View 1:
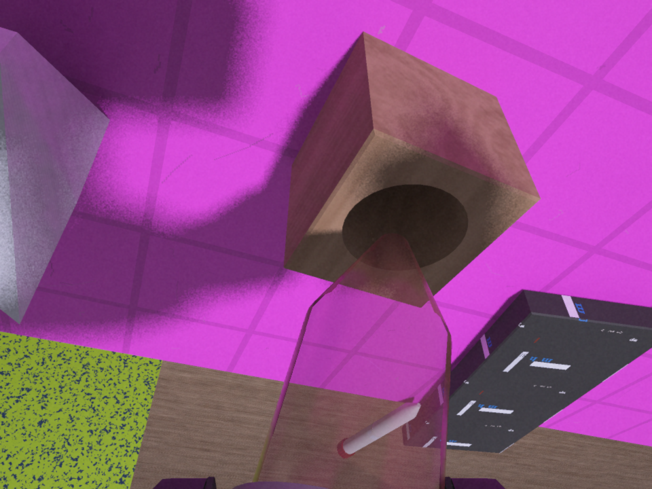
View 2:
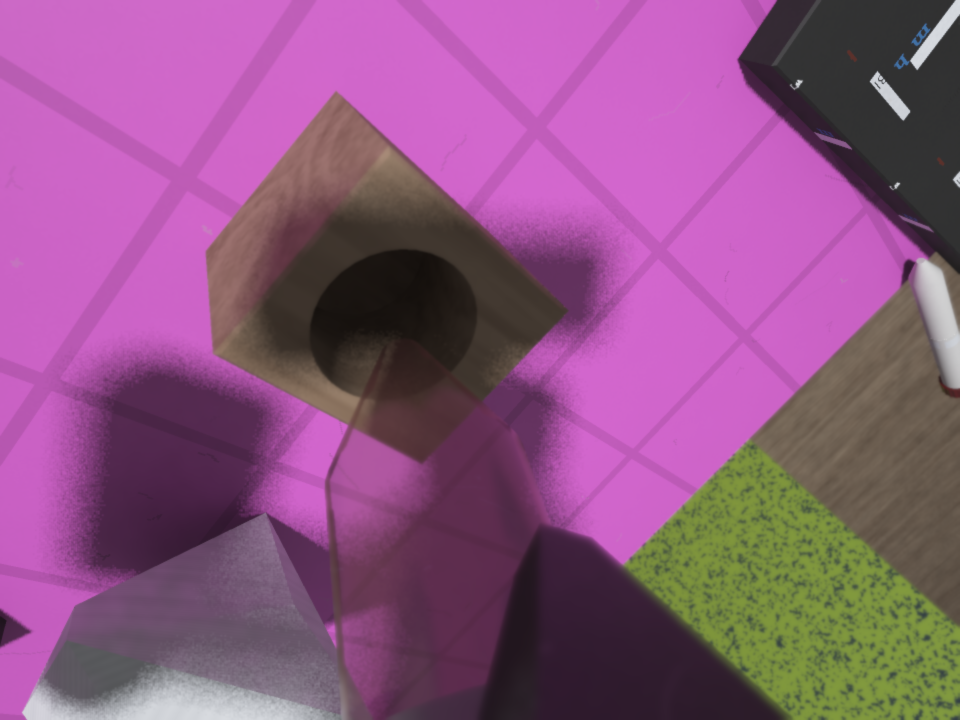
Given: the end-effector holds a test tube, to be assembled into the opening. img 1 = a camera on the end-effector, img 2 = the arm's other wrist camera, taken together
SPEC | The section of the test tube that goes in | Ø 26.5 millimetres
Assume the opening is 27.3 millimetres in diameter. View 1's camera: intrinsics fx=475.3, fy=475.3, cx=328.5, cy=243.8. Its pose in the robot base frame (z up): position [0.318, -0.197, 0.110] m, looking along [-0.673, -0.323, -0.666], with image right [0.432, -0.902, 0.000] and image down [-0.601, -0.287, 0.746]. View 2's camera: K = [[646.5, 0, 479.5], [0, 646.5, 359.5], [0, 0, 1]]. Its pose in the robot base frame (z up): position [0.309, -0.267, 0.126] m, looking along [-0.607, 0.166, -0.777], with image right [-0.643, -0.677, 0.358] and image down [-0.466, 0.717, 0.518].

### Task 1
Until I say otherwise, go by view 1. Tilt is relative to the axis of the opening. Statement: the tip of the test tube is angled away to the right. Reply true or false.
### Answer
true

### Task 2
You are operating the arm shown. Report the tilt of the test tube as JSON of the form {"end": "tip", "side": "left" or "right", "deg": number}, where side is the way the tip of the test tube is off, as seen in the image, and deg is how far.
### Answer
{"end": "tip", "side": "right", "deg": 12}

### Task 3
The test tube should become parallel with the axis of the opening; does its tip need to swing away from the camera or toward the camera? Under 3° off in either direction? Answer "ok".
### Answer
Toward

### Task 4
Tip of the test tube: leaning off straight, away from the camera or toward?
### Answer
Away
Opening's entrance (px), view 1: [404, 231]
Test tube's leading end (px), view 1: [393, 244]
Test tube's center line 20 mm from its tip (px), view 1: [379, 318]
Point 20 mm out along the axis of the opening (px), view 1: [415, 308]
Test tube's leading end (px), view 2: [401, 354]
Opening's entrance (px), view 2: [397, 329]
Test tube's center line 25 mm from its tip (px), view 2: [429, 485]
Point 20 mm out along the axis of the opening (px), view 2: [435, 401]
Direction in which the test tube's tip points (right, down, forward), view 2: [-0.23, -0.69, 0.69]
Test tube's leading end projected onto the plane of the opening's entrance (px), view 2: [396, 344]
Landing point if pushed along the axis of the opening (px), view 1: [391, 233]
